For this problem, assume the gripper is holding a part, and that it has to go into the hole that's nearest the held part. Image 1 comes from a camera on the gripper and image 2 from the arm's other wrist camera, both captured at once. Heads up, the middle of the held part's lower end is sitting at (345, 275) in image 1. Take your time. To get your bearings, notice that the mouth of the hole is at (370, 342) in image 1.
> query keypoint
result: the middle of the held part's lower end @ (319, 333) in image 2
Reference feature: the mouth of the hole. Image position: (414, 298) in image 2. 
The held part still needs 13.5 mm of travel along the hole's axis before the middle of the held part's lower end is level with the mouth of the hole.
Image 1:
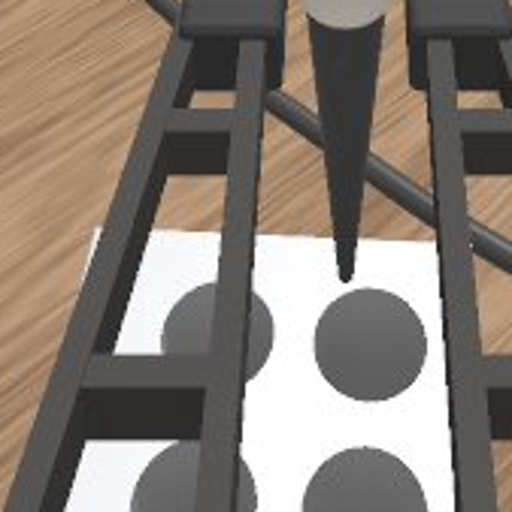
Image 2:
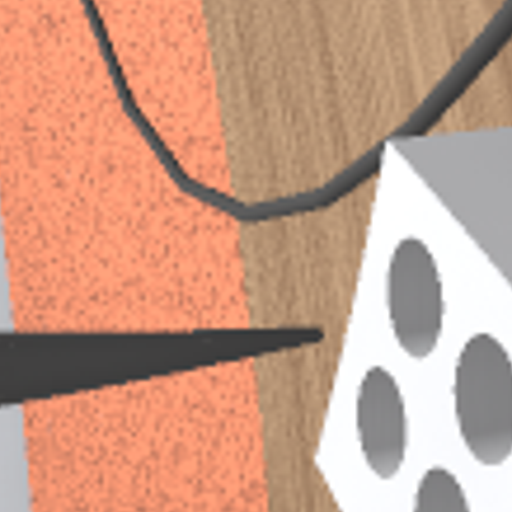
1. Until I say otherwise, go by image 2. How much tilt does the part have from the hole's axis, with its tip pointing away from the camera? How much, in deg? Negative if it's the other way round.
0.0
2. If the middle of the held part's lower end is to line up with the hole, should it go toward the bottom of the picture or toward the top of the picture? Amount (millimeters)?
up, 2.9 mm
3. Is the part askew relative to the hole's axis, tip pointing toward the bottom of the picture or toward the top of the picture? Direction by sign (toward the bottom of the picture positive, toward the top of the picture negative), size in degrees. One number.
0.0
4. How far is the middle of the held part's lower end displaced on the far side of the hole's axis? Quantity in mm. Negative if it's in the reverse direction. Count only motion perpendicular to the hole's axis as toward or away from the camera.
1.8
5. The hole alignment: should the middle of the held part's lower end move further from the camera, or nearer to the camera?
nearer
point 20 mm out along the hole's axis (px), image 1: (371, 239)
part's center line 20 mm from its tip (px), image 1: (345, 166)
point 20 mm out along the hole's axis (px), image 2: (277, 316)
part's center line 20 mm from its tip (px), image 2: (175, 352)
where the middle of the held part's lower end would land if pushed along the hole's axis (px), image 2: (410, 320)
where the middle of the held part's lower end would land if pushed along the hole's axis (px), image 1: (345, 344)
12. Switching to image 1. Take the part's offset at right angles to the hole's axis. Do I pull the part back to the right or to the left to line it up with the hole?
right
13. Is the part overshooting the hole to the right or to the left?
left
